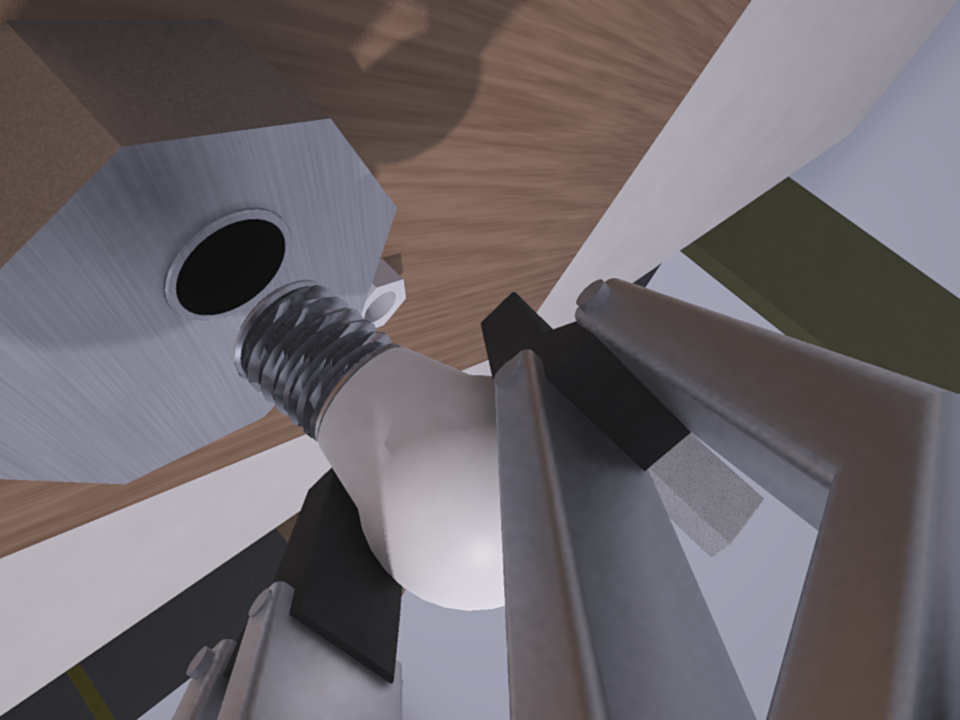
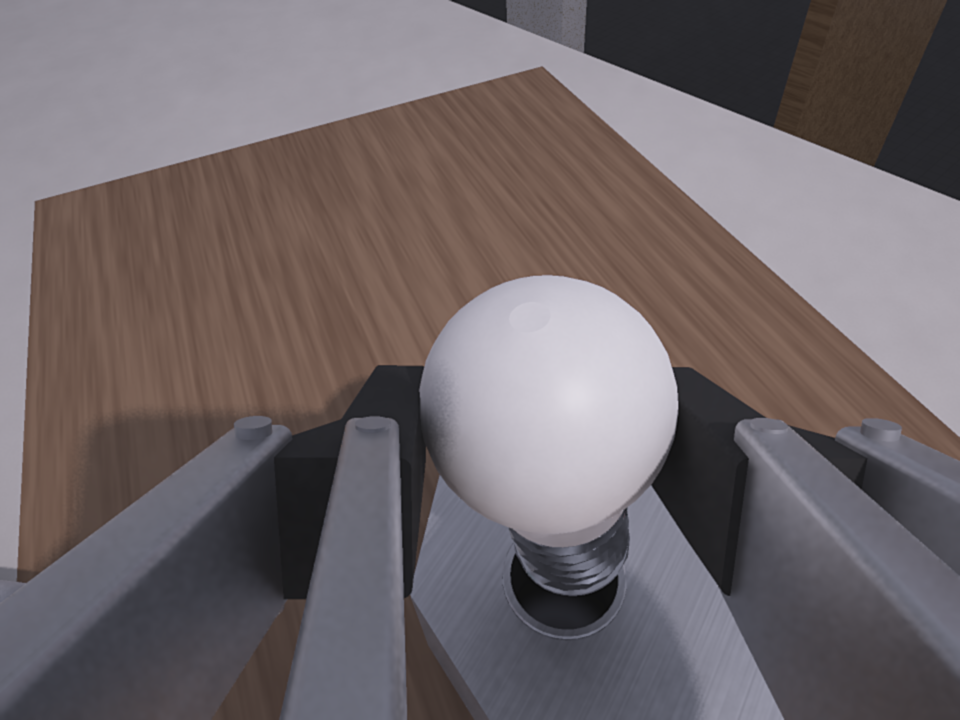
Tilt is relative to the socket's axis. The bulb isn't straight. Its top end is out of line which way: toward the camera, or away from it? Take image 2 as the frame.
toward
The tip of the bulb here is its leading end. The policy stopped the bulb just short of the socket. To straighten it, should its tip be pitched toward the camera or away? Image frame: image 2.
Its tip should be pitched toward the camera.
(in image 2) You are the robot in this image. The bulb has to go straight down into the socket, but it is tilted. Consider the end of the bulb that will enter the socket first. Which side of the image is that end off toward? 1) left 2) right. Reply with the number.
2
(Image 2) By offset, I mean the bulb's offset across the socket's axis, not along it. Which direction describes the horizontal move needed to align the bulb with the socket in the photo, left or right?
Left
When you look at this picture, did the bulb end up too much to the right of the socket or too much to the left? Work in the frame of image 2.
right
